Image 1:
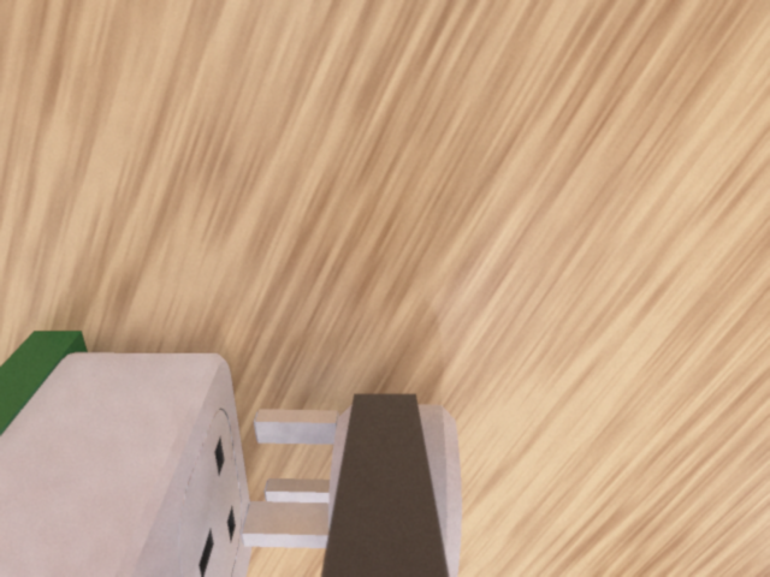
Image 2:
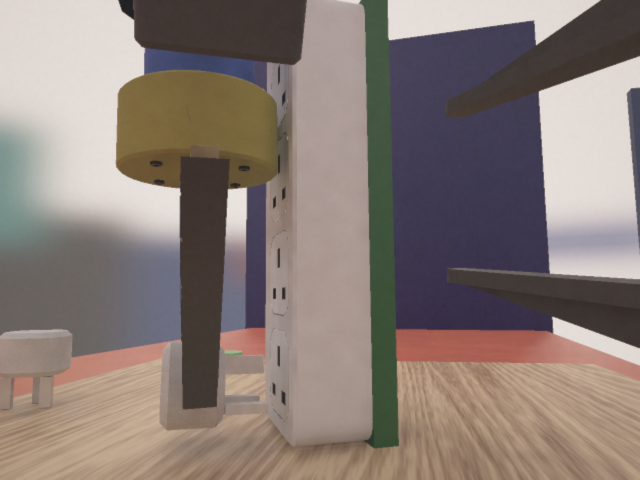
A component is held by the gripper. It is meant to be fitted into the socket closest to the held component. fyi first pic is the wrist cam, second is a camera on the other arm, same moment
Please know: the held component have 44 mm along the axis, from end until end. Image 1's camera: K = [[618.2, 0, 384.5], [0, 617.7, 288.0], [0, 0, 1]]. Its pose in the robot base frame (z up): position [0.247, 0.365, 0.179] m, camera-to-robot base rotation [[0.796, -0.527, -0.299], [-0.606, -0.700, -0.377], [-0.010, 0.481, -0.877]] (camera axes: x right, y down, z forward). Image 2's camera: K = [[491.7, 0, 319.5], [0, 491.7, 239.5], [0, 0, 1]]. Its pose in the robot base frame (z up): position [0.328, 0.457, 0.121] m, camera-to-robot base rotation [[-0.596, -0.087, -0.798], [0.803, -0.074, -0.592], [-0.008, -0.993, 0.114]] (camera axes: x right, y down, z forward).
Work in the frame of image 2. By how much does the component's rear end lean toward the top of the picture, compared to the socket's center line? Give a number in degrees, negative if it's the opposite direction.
1.1
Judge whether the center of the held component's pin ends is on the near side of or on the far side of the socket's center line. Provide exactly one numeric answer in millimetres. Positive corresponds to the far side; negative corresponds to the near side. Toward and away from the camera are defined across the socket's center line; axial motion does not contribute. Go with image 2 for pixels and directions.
-6.3
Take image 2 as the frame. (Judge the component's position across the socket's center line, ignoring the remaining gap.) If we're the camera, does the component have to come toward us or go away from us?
away from us
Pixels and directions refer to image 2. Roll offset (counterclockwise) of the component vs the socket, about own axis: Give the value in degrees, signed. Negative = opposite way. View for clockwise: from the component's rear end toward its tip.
2.4
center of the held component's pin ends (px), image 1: (252, 494)
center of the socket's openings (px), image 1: (215, 524)
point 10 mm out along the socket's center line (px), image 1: (261, 524)
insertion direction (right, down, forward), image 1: [-1.00, 0.00, 0.01]
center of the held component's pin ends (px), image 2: (263, 381)
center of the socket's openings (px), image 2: (278, 372)
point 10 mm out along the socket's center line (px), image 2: (257, 373)
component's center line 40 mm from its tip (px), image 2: (170, 384)
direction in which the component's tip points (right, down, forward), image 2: [0.96, 0.04, 0.28]
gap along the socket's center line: 8.4 mm
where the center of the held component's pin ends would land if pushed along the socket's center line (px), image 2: (281, 380)
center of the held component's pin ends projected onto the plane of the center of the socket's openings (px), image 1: (214, 493)
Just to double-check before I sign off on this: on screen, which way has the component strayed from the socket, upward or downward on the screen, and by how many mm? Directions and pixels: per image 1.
Upward, 6.3 mm
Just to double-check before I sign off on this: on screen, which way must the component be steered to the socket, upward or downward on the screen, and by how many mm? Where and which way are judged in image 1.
Downward, 6.3 mm
